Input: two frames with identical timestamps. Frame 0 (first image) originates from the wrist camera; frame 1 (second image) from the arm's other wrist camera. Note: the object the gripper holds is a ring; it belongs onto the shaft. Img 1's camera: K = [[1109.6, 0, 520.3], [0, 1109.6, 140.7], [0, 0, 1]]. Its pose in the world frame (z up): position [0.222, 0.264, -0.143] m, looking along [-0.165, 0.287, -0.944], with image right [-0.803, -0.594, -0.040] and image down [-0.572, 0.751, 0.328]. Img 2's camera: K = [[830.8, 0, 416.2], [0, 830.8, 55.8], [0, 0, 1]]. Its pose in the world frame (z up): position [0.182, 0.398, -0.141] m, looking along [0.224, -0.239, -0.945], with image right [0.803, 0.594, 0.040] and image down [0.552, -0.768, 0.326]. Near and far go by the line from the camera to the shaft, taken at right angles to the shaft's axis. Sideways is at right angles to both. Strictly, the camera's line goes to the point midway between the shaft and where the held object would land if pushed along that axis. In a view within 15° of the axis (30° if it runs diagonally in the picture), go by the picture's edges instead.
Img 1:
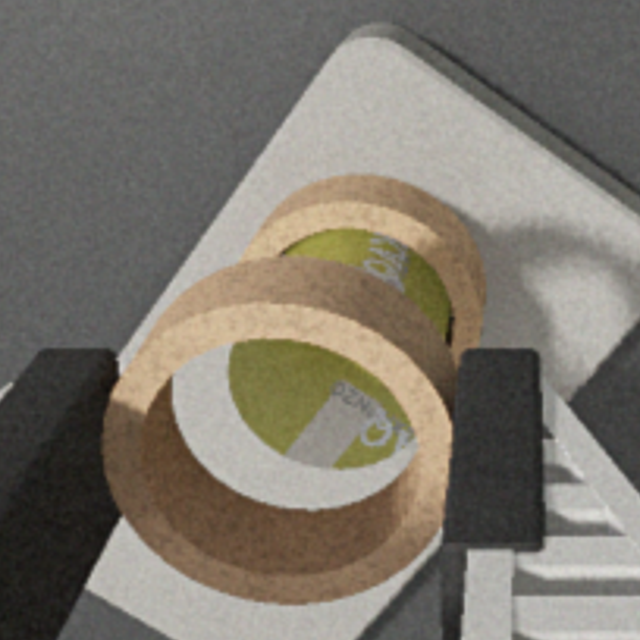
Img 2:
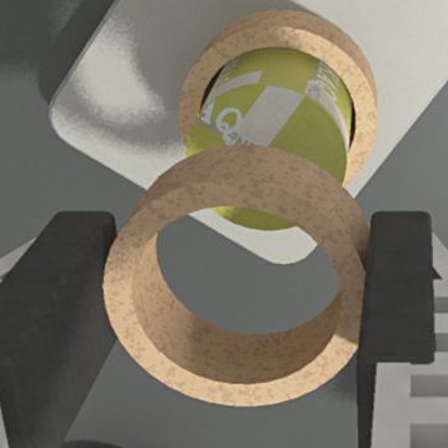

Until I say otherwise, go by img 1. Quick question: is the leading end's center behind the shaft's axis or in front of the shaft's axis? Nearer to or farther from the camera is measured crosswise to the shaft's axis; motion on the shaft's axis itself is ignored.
in front
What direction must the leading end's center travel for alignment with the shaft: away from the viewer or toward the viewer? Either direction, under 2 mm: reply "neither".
away
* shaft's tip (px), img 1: (330, 382)
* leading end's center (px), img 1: (300, 402)
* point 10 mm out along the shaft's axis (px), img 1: (312, 429)
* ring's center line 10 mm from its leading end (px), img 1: (281, 457)
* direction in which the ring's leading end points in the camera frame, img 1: [0.00, -0.33, 0.94]
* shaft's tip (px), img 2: (266, 160)
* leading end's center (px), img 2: (252, 254)
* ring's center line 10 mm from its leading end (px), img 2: (238, 295)
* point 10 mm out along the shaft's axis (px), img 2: (257, 190)
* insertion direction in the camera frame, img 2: [-0.04, -0.33, 0.94]
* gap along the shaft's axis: 15.6 mm
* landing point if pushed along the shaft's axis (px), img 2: (266, 200)
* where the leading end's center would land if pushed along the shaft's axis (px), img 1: (330, 330)
